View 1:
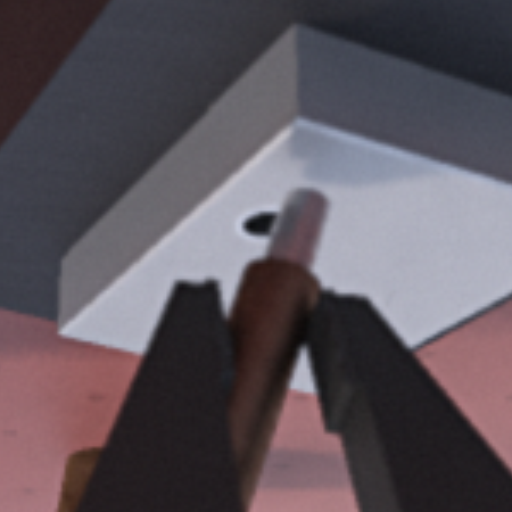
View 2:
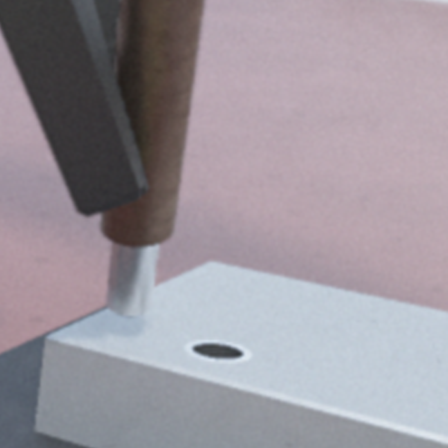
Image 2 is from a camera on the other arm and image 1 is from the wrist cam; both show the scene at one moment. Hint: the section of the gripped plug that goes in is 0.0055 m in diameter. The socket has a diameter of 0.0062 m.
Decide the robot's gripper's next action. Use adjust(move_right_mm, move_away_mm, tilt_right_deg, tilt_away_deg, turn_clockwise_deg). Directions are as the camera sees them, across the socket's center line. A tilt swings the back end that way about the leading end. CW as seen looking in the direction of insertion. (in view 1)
adjust(-4.7, 10.6, 17, 5, 0)
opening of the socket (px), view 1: (268, 224)
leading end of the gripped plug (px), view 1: (309, 197)
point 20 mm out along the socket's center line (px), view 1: (271, 377)
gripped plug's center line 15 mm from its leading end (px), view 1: (271, 311)
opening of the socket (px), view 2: (217, 351)
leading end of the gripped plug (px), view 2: (128, 308)
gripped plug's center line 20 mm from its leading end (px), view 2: (145, 154)
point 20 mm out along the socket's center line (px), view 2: (250, 178)
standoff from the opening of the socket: 3.3 mm
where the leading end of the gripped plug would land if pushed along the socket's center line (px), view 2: (124, 334)
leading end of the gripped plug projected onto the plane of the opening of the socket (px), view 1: (309, 172)
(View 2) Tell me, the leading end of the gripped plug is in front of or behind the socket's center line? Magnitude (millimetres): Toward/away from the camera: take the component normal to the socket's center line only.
2.4 mm behind
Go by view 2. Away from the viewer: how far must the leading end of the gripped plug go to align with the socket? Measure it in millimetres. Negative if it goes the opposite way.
-2.4
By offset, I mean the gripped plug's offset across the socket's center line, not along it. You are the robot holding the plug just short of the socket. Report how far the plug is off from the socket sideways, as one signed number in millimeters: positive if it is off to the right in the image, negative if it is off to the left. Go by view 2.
-11.4 mm
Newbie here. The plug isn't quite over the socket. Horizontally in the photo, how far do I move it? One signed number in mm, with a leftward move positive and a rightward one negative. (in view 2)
-11.4 mm
